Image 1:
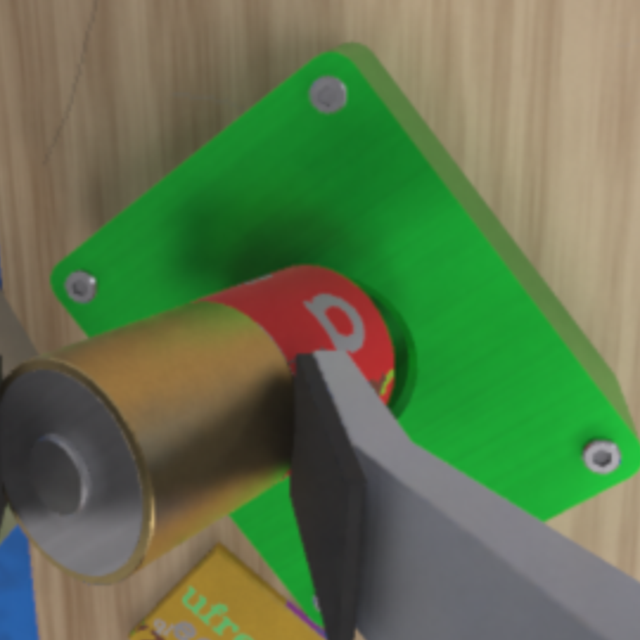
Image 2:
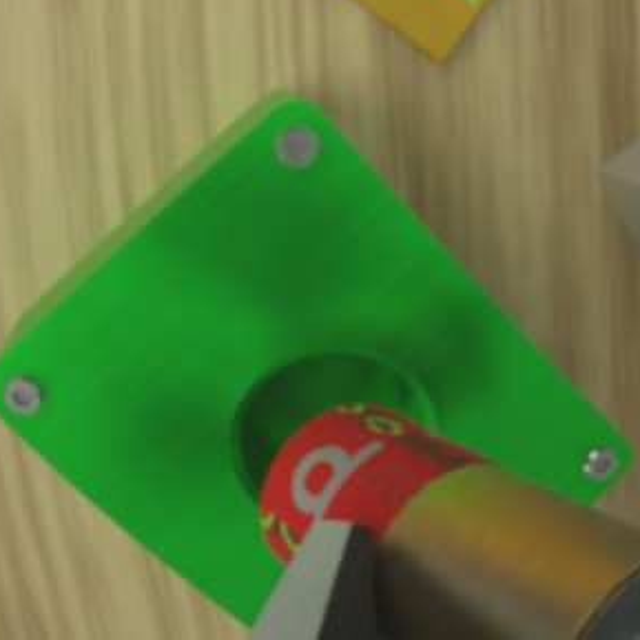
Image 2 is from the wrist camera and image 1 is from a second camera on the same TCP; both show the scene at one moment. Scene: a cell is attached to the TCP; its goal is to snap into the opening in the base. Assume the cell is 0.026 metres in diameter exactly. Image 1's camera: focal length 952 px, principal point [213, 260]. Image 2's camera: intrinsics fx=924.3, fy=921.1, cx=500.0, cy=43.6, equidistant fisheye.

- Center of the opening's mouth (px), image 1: [321, 362]
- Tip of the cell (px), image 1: [317, 350]
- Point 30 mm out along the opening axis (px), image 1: [286, 449]
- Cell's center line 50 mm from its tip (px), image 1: [63, 473]
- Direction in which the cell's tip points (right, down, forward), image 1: [0.63, -0.20, 0.75]
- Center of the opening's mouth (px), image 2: [335, 443]
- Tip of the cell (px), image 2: [344, 491]
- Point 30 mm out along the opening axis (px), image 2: [378, 553]
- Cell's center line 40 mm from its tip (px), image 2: [563, 625]
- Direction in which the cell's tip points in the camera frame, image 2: [-0.68, -0.02, 0.73]
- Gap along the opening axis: 6.5 mm
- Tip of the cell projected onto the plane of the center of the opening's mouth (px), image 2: [337, 470]
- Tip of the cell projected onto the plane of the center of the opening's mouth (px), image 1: [323, 336]
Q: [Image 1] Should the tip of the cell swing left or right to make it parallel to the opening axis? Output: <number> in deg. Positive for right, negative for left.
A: -23
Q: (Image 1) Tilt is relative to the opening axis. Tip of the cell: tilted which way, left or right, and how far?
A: 23° to the right
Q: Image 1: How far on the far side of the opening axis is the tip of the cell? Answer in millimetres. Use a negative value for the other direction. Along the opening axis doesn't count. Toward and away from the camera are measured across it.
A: -4.2
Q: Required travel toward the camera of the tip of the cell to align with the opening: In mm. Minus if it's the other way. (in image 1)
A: -4.2
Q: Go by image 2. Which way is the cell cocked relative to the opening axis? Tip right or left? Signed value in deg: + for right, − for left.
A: -23
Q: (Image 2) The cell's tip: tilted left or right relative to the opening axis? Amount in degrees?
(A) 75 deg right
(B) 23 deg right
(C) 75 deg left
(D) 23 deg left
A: D
